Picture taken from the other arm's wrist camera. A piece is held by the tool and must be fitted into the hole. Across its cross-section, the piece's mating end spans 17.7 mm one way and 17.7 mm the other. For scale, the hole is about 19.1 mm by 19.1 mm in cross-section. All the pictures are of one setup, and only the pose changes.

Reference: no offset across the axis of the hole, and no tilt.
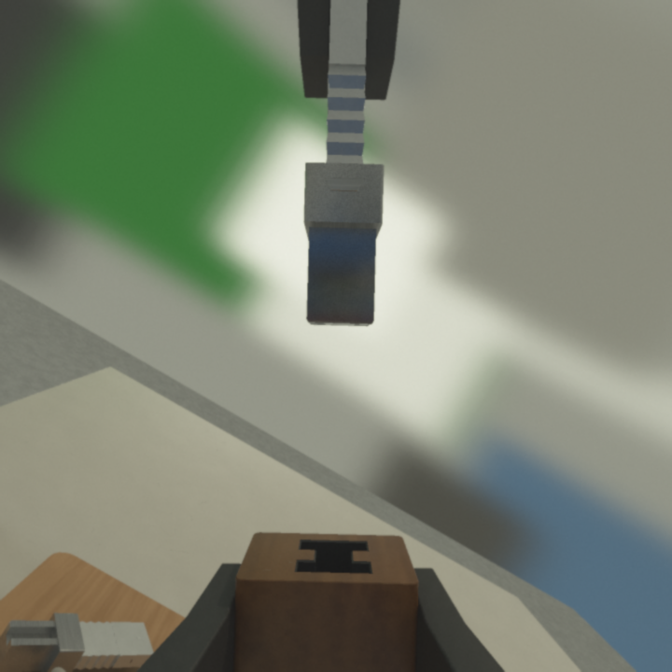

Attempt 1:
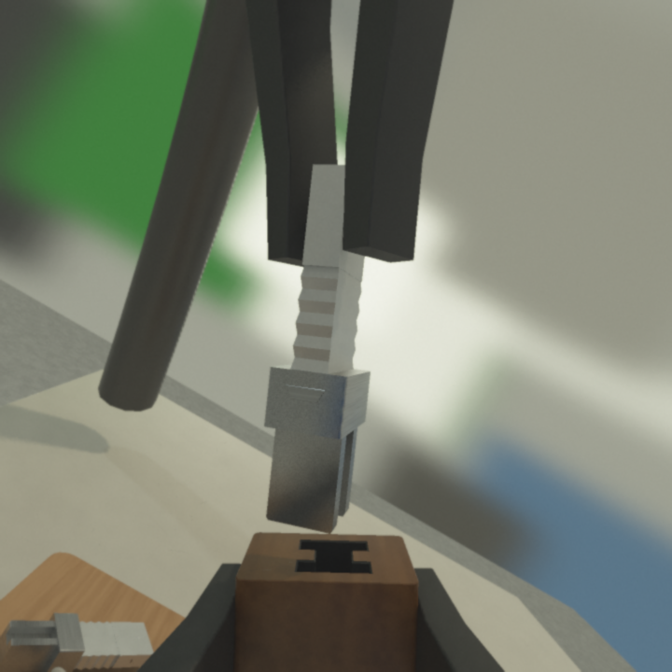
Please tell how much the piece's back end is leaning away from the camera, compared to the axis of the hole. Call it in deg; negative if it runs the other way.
-1
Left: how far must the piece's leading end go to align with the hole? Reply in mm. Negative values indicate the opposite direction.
-7.0
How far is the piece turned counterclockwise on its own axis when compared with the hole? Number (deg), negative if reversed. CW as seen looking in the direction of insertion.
-16
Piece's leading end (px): (309, 515)
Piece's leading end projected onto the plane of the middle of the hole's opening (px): (307, 560)
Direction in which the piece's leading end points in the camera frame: [-0.11, 0.99, 0.00]
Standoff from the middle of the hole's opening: 12.1 mm

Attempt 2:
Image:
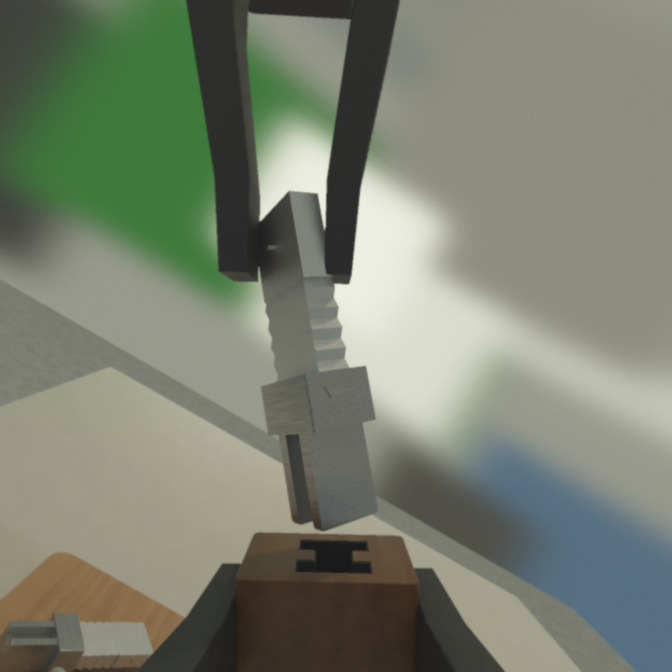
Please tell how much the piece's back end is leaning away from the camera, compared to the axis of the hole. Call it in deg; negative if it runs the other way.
7
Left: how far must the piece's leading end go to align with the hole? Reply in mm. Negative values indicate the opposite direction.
0.0
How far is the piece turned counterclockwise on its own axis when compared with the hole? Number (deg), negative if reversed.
31
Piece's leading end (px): (334, 518)
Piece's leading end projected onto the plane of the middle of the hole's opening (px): (333, 555)
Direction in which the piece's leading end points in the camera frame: [0.17, 0.98, -0.13]
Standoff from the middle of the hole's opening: 10.3 mm

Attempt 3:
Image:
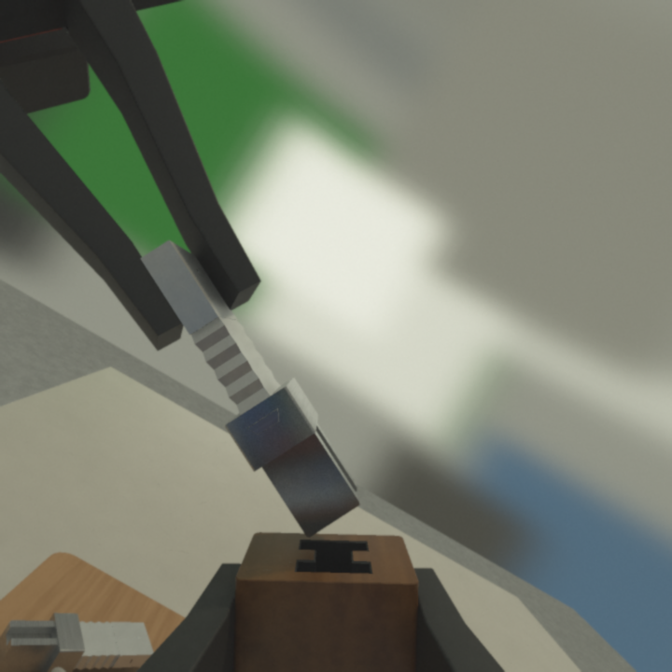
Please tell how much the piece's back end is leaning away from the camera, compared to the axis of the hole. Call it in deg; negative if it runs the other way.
-1
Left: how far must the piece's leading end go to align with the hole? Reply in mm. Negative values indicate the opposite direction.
-0.1
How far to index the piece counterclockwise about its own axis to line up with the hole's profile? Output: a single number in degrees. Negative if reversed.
0
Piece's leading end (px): (334, 510)
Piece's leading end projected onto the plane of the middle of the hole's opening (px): (333, 539)
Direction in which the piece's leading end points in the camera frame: [0.54, 0.84, 0.00]
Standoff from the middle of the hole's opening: 8.7 mm

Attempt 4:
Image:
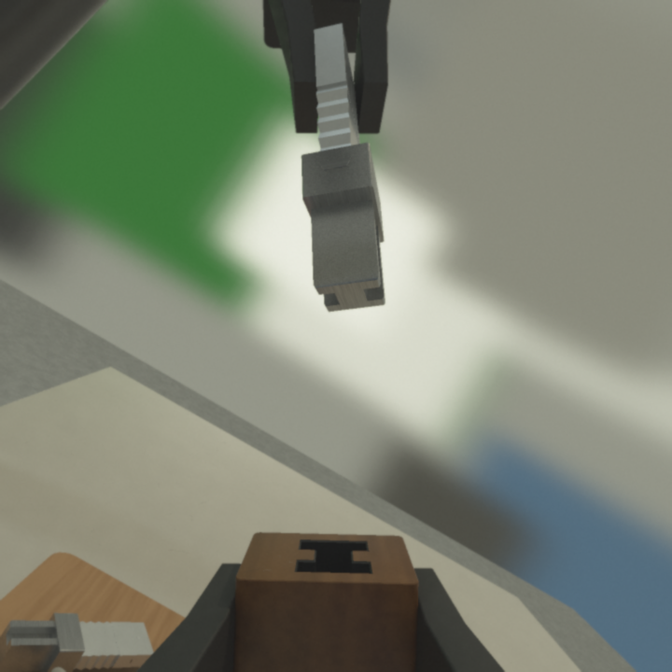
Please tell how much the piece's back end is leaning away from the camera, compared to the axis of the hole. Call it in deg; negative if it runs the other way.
20
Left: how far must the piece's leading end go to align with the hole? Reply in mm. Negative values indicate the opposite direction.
3.0
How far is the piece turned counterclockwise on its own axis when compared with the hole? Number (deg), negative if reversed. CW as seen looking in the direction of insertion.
-12
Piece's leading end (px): (351, 297)
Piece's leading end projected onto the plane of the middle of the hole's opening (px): (344, 553)
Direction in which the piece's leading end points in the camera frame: [0.05, 0.94, -0.35]
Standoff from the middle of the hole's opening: 71.8 mm

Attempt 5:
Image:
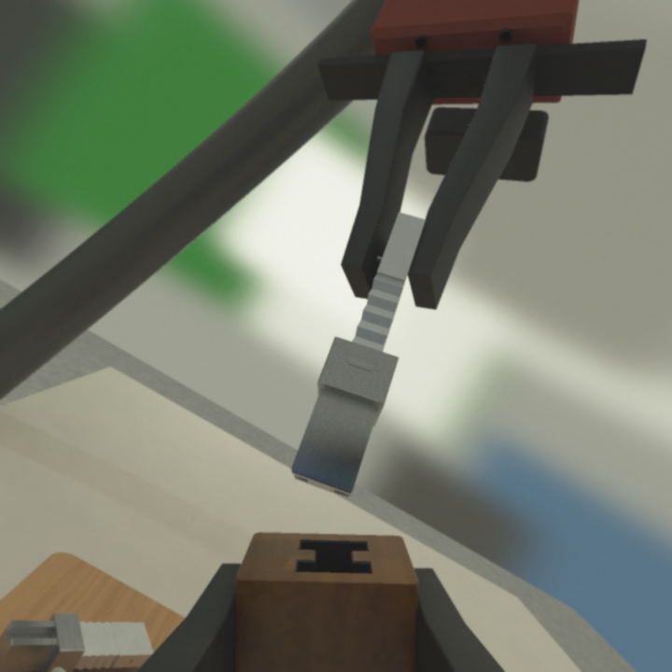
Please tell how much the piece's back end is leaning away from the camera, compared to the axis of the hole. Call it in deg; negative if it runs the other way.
22
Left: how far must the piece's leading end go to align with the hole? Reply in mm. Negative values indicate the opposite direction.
-4.1
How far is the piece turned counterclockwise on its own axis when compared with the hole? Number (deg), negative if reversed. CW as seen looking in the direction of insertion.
-3
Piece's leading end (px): (320, 485)
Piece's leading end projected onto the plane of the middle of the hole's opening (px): (319, 547)
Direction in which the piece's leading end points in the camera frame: [-0.33, 0.87, -0.37]
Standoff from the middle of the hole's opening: 17.5 mm
